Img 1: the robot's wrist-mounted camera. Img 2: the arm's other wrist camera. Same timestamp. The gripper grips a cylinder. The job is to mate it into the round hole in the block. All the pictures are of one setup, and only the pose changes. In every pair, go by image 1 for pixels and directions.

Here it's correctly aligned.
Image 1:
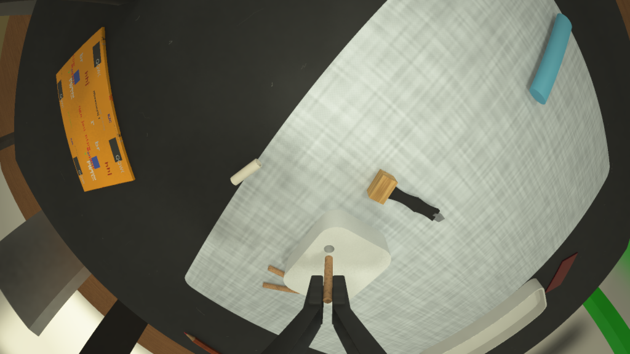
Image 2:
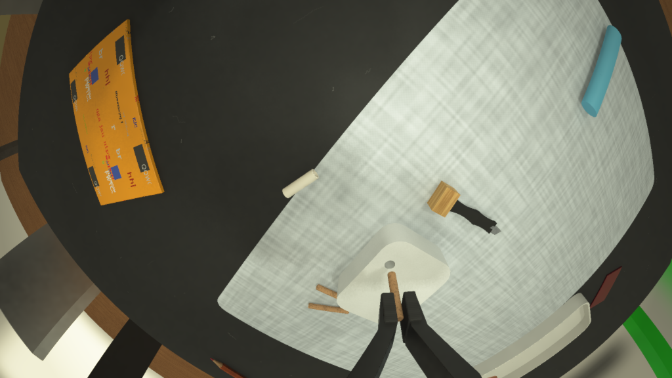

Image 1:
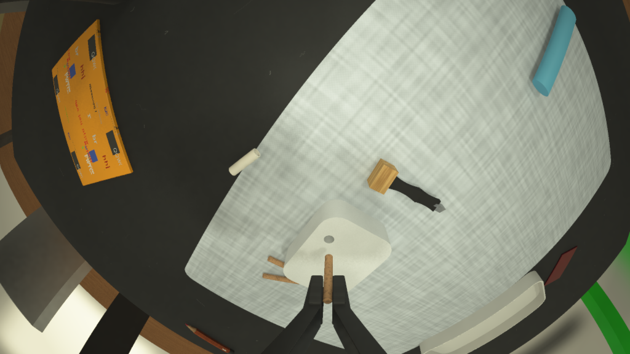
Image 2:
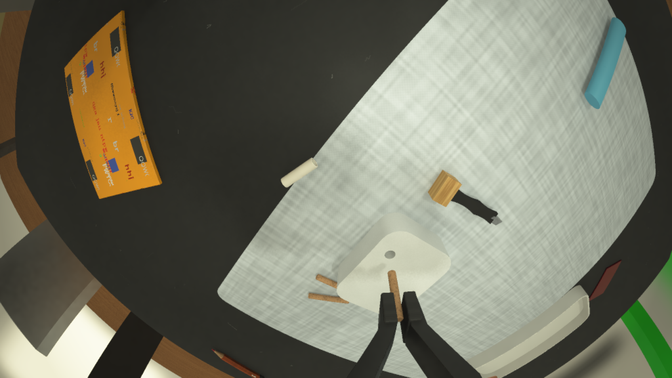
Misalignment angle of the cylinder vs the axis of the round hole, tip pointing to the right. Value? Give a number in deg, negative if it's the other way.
0.0

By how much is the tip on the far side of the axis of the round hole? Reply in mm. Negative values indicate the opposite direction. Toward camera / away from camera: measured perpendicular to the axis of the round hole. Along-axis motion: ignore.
+4.2

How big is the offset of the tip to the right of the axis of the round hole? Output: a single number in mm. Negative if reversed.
+0.1

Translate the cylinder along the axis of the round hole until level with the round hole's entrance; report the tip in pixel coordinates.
(329, 244)

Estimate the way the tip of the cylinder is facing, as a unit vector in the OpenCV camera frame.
[0.06, -0.42, 0.90]

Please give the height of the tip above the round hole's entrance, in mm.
10.4

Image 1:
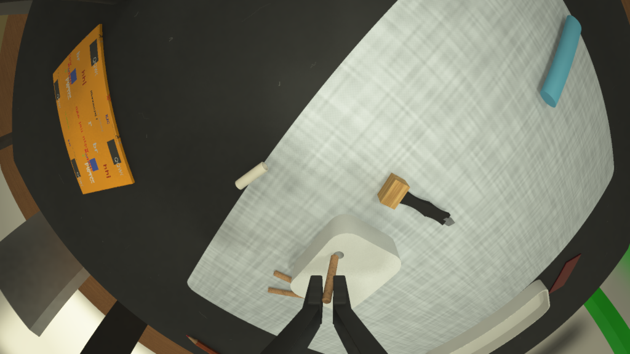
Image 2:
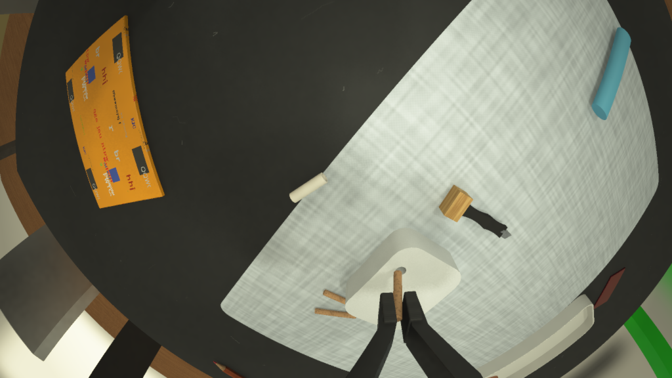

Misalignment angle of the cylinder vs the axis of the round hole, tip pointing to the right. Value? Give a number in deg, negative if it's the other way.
+7.4

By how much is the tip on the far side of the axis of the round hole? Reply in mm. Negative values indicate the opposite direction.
-1.4

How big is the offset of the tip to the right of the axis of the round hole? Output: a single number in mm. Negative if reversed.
-2.2

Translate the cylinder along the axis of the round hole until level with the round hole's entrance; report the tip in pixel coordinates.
(334, 253)

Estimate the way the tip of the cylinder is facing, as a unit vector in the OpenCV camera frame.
[0.19, -0.42, 0.89]

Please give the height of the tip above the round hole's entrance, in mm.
2.6

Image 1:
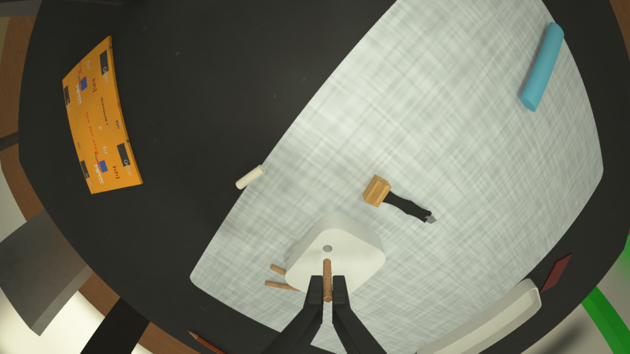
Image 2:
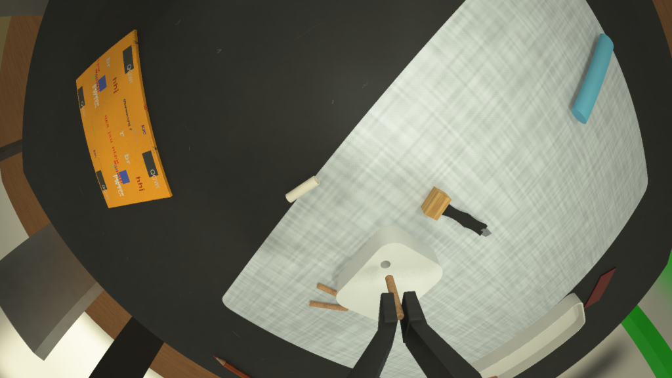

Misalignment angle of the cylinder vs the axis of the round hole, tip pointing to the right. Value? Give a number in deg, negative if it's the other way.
-2.1

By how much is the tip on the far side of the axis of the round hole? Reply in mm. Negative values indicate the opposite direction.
-4.3

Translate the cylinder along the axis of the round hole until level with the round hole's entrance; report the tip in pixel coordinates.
(327, 243)

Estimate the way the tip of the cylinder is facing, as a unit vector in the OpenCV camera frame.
[0.03, -0.27, 0.96]

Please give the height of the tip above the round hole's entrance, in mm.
16.8

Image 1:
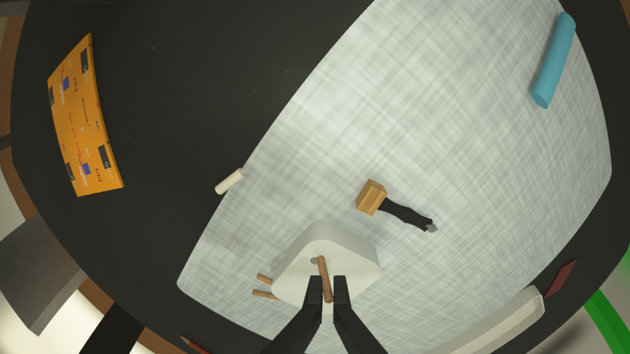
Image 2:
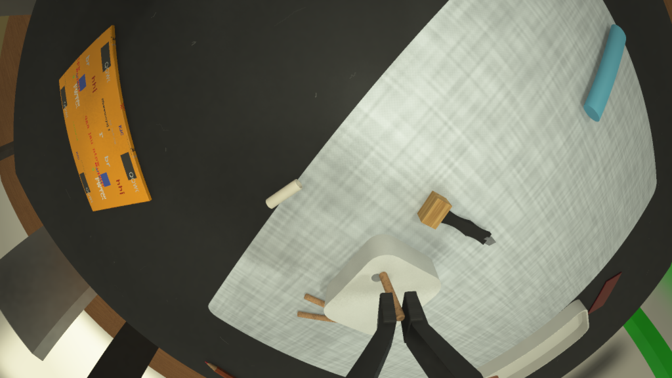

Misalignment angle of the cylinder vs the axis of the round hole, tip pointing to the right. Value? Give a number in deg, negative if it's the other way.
-10.4

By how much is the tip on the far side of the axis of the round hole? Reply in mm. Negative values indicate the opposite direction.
-3.4

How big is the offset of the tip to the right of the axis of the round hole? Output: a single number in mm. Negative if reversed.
+2.7

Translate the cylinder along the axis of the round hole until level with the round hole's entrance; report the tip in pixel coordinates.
(320, 257)

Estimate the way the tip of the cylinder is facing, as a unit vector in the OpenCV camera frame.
[-0.12, -0.38, 0.92]

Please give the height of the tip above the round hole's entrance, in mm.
0.5
